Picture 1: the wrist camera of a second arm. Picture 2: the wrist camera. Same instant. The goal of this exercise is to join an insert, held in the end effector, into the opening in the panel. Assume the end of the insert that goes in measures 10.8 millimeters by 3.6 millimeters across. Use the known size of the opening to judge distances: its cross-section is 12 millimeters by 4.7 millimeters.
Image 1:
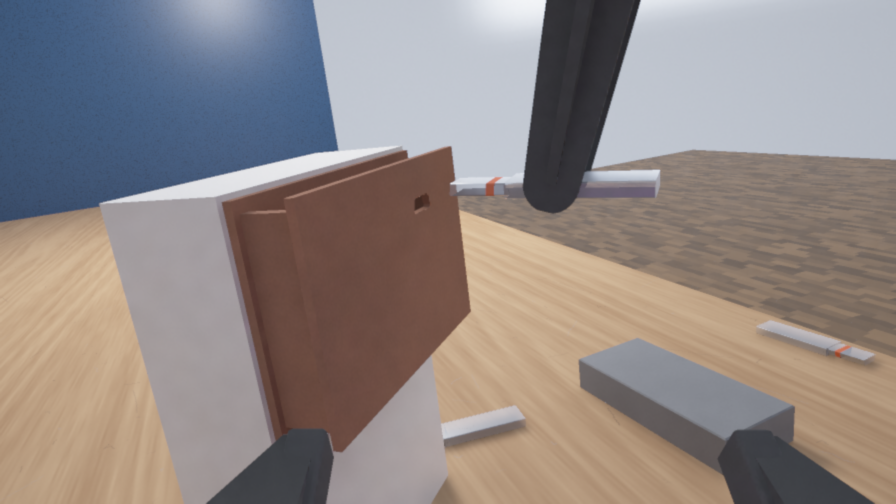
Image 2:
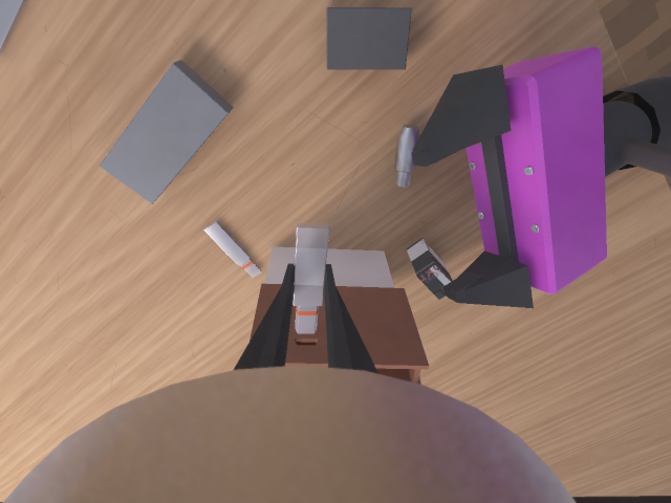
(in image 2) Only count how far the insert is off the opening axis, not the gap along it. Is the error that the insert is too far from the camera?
No

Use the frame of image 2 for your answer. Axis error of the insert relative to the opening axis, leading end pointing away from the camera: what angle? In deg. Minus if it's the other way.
-2.1

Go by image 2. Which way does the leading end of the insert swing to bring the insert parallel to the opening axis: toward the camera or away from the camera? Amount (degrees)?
away, 2.1°

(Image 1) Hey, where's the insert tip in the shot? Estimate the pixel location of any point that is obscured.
[455, 186]

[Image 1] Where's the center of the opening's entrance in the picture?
[422, 203]

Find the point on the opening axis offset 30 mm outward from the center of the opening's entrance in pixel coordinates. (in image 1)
[513, 198]

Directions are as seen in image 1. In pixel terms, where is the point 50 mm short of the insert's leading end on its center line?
[624, 184]

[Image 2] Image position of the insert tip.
[305, 331]

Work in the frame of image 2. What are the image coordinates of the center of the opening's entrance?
[306, 341]

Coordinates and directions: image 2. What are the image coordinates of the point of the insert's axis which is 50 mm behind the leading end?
[311, 243]

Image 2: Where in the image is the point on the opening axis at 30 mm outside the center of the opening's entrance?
[307, 297]

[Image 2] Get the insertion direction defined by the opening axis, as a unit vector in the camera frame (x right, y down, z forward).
[-0.06, 0.85, 0.52]

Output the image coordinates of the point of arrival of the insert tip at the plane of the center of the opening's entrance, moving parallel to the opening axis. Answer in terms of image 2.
[305, 348]

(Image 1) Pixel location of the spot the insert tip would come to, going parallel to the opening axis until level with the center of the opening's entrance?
[420, 188]

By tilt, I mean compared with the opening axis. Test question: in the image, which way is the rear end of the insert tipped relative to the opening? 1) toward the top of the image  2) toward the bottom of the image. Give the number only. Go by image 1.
2

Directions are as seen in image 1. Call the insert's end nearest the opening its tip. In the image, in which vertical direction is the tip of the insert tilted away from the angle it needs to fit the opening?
Up
